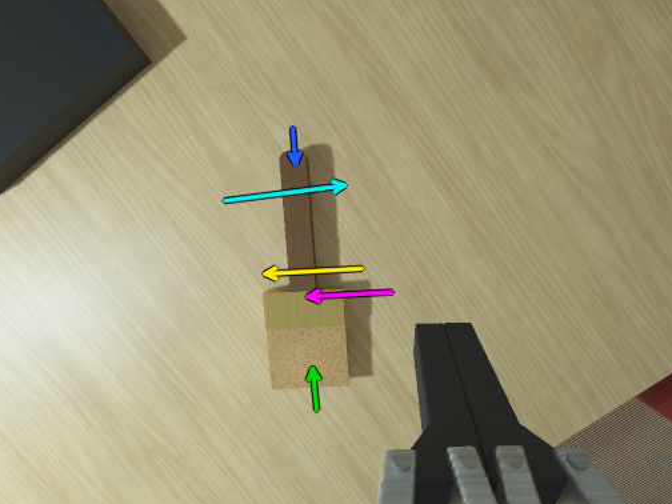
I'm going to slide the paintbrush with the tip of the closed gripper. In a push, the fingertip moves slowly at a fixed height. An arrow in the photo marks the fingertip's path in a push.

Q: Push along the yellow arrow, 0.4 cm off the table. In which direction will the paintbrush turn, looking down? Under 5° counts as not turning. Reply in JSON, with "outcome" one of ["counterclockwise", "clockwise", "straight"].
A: {"outcome": "counterclockwise"}
